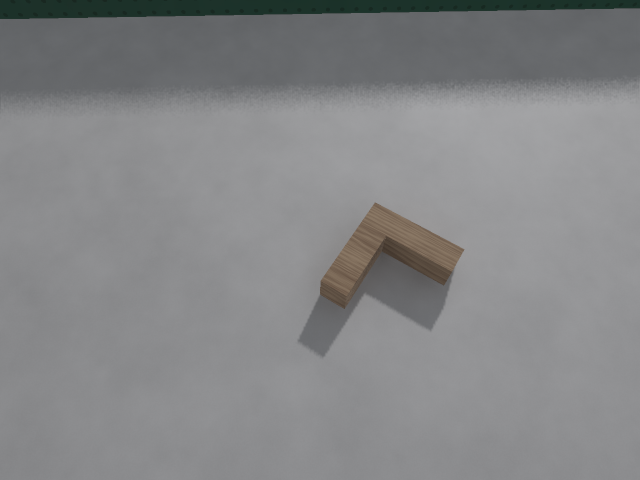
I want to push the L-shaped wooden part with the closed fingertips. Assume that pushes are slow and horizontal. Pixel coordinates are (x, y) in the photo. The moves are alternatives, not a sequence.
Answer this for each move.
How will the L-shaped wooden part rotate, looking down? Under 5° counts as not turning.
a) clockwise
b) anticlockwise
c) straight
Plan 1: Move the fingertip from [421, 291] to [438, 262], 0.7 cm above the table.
b
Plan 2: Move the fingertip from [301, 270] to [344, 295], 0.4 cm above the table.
b
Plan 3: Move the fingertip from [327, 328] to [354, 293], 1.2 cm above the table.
c
